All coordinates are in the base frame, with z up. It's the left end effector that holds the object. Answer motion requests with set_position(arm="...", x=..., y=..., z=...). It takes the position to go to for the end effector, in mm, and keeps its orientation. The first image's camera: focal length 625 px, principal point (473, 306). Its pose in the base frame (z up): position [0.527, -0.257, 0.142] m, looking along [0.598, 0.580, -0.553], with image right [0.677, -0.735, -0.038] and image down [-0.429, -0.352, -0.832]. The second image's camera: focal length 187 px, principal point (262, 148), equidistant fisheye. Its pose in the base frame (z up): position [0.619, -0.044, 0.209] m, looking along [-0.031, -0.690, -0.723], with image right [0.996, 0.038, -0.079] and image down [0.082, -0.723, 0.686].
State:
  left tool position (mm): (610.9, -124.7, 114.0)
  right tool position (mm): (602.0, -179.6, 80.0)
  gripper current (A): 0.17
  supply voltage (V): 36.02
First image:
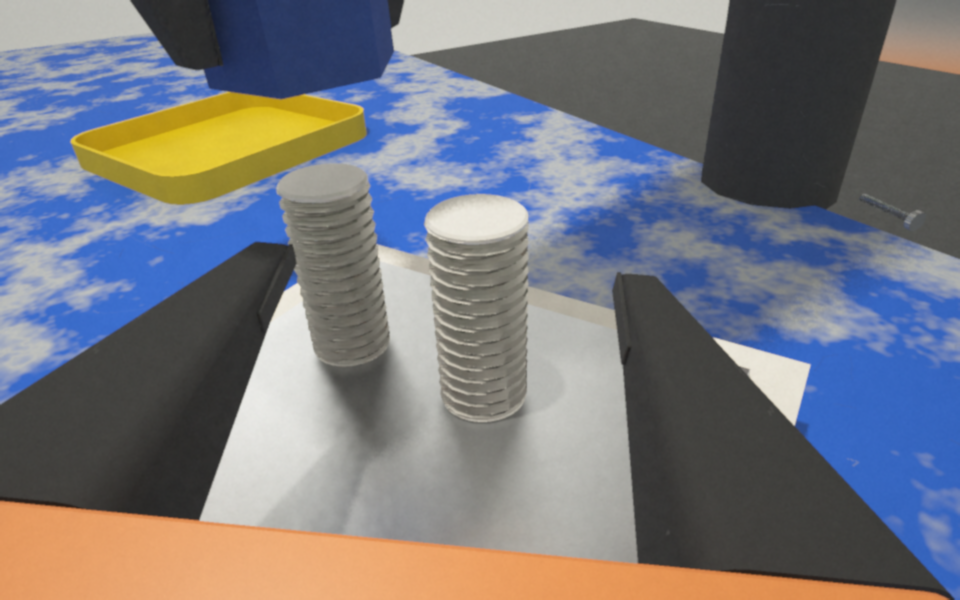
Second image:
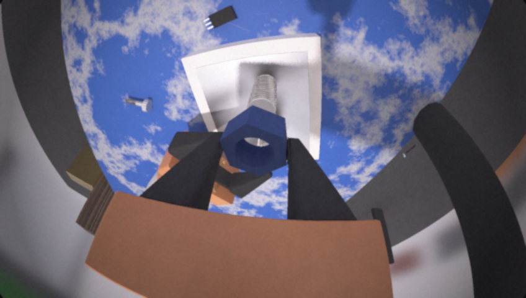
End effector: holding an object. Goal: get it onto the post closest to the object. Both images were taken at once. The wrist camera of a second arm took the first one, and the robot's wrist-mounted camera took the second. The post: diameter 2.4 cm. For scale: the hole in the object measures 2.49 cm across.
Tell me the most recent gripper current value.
0.17 A

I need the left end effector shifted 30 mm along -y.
set_position(arm="left", x=610.9, y=-154.7, z=114.0)

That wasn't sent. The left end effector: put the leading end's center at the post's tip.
set_position(arm="left", x=610.2, y=-123.9, z=87.2)
